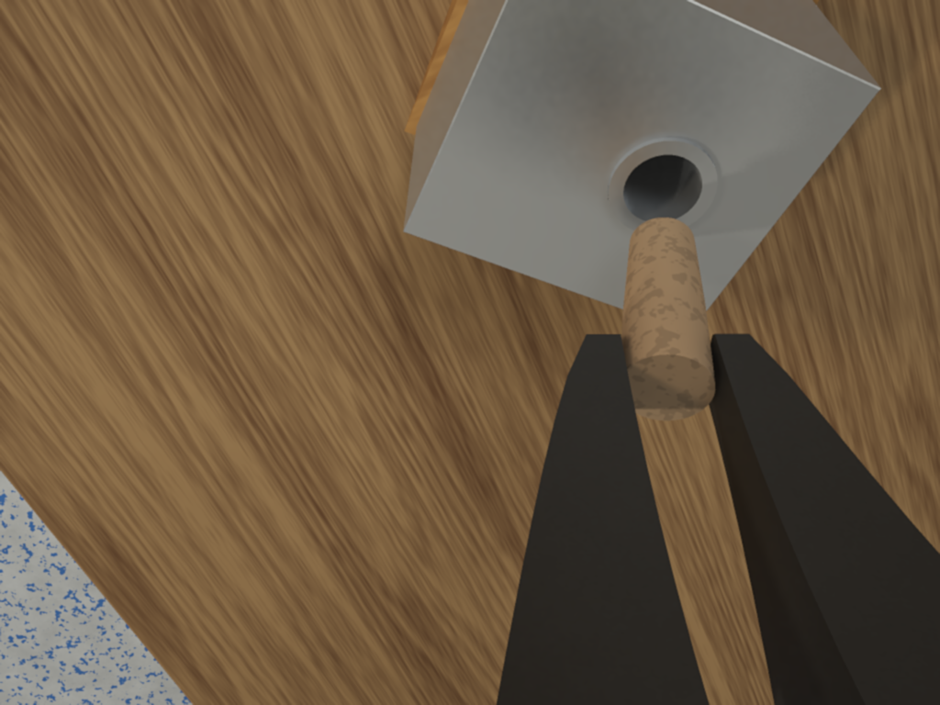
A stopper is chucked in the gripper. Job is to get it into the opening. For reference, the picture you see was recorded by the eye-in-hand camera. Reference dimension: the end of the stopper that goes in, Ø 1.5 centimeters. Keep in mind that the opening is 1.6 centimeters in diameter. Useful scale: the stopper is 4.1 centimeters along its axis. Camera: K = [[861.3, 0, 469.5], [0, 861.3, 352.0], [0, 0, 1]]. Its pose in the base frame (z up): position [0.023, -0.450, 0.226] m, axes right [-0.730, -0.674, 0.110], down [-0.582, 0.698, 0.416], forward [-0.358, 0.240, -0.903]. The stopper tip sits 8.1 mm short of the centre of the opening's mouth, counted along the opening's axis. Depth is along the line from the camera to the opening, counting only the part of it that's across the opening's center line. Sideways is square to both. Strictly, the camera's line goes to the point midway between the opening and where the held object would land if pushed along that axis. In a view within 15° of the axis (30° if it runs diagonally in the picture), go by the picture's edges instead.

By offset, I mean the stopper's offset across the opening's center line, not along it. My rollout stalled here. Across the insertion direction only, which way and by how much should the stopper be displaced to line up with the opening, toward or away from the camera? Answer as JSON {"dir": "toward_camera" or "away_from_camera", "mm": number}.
{"dir": "toward_camera", "mm": 7.2}

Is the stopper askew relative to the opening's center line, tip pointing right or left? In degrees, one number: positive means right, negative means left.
7

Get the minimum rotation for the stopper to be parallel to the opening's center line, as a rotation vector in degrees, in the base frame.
[6, -4, 2]

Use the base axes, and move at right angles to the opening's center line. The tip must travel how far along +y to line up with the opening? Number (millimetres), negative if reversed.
-5.5

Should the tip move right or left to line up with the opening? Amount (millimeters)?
3.0 mm right

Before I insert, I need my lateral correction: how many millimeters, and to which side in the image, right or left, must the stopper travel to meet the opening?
3.0 mm, right

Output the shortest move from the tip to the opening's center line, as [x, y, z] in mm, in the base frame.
[5.1, -5.5, 2.3]
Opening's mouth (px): (662, 189)
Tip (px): (661, 244)
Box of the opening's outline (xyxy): [623, 154, 702, 222]
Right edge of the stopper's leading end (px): (694, 237)
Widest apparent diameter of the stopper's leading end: 65 px
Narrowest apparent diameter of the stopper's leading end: 52 px
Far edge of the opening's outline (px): (671, 220)
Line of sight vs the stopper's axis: 36 deg
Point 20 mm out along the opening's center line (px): (679, 246)
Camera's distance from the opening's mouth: 18.3 cm
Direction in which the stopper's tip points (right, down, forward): [0.14, -0.68, 0.72]
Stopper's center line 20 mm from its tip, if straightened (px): (678, 305)
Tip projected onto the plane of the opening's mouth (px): (655, 222)
